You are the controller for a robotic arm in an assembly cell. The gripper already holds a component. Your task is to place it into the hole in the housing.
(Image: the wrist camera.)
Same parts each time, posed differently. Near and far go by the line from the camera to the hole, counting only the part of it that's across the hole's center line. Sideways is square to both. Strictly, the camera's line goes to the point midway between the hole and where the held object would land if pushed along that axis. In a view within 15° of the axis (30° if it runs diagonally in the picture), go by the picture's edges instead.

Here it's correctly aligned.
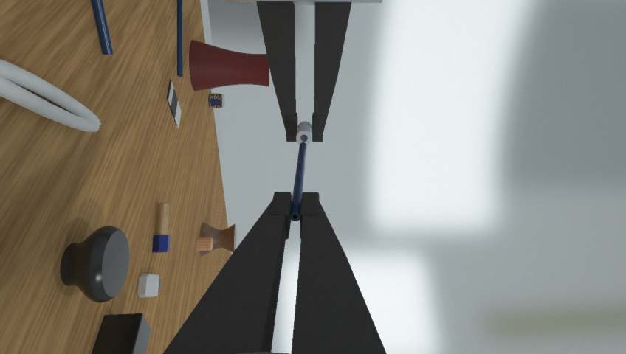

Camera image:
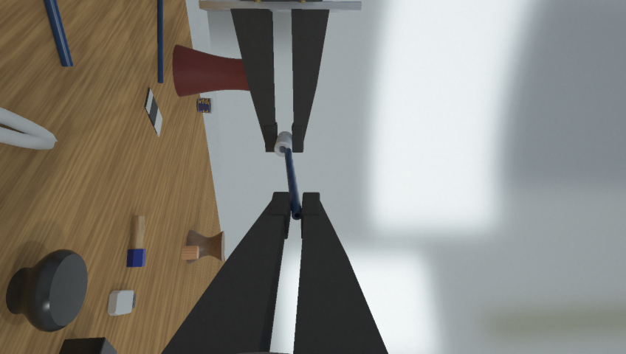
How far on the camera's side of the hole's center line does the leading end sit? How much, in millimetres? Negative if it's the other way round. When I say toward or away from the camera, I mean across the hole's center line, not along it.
1.8

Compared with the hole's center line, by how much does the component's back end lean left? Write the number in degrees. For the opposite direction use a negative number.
-6

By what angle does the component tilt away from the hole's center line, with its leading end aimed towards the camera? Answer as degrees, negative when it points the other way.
-5
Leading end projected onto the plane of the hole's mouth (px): (288, 148)
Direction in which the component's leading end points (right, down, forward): [-0.12, -0.40, 0.91]

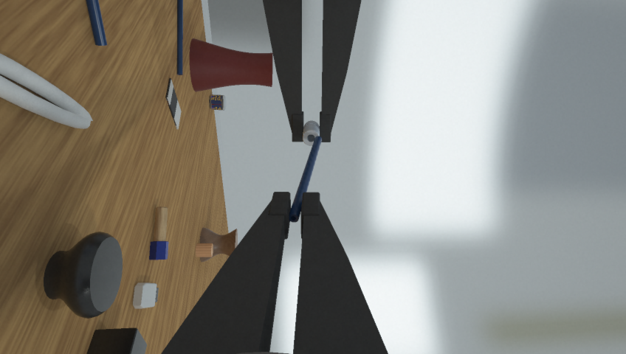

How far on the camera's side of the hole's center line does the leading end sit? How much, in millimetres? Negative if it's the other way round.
0.2

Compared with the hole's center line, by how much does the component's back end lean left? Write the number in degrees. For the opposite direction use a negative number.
7

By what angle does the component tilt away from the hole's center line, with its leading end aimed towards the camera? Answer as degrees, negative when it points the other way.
5
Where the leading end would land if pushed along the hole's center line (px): (318, 138)
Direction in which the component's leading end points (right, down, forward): [0.13, -0.50, 0.86]

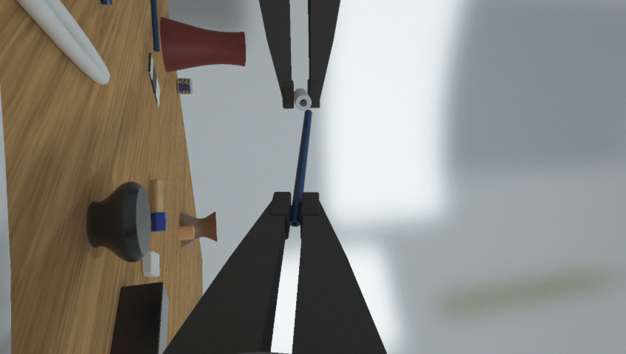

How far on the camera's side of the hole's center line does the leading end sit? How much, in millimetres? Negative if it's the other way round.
1.1

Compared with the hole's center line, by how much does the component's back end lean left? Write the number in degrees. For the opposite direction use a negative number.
17

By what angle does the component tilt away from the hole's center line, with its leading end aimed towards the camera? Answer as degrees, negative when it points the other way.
13
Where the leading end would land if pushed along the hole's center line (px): (303, 101)
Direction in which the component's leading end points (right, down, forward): [0.06, -0.70, 0.71]

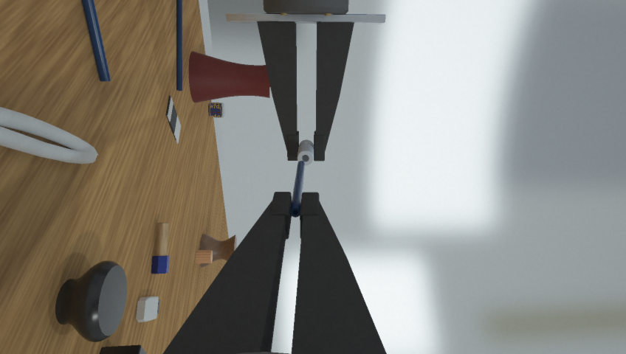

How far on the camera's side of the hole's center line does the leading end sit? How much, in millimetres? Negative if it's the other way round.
-2.6

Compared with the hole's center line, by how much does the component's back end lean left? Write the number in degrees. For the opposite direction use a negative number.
0

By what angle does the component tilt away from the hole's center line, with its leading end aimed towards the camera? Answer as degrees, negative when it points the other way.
-10
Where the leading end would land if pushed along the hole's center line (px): (301, 160)
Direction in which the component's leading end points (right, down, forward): [-0.01, -0.29, 0.96]

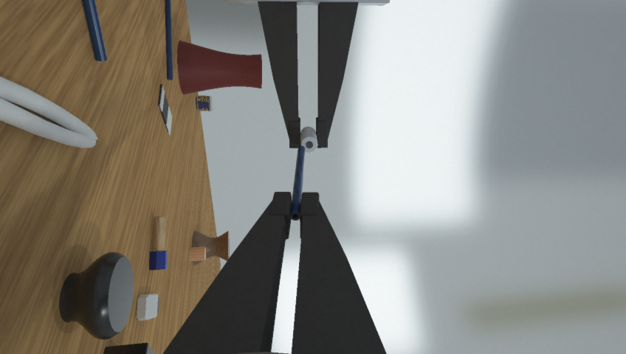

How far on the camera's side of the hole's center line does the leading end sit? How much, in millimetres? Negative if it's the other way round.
-2.2

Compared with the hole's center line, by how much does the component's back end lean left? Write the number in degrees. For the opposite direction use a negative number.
2

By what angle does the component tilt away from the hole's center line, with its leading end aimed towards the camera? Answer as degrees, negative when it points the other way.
-2
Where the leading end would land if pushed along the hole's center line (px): (301, 147)
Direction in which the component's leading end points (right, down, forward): [-0.01, -0.42, 0.91]
